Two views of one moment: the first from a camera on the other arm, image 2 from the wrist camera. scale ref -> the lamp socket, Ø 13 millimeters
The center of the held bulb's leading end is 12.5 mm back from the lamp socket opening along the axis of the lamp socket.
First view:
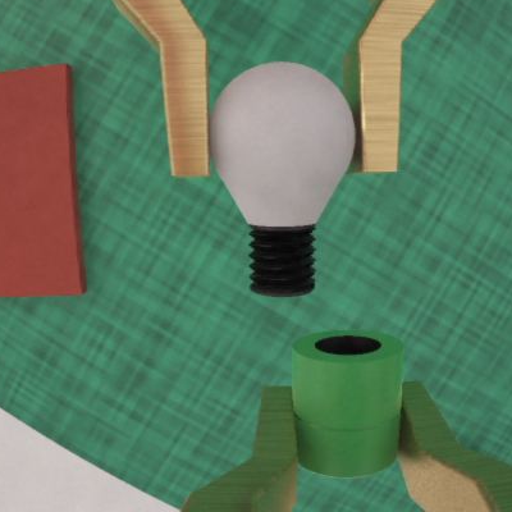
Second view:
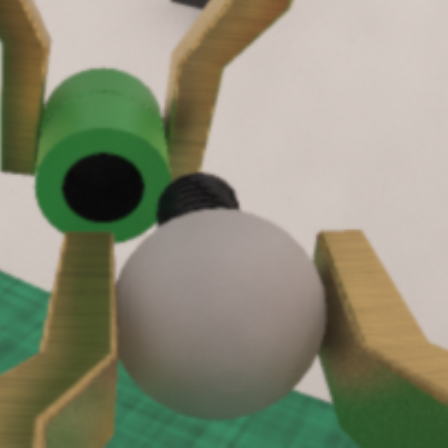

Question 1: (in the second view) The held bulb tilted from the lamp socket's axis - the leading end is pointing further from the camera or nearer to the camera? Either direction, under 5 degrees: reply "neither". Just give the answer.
neither
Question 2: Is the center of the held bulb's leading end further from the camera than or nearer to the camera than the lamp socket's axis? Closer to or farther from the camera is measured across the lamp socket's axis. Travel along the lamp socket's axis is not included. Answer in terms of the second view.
nearer
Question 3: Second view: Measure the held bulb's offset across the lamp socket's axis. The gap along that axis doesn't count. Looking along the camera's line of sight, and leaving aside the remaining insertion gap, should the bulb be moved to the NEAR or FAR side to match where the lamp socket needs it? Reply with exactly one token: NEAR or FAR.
FAR
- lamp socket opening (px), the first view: (348, 344)
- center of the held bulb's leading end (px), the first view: (282, 289)
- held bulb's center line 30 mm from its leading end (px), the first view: (281, 118)
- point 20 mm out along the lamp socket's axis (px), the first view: (348, 242)
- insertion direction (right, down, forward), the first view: [0.02, 1.00, 0.03]
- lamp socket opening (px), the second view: (103, 188)
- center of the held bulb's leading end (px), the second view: (196, 206)
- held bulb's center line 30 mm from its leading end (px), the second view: (221, 329)
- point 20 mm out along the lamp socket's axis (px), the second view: (104, 261)
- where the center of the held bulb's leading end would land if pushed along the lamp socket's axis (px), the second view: (188, 165)
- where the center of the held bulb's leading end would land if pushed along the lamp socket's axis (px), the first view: (283, 356)
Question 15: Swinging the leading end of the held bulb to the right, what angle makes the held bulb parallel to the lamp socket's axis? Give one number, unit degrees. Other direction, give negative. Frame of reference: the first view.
1
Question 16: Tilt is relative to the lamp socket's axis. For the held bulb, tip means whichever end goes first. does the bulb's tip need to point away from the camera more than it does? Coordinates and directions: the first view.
no
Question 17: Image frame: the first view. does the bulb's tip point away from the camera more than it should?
yes
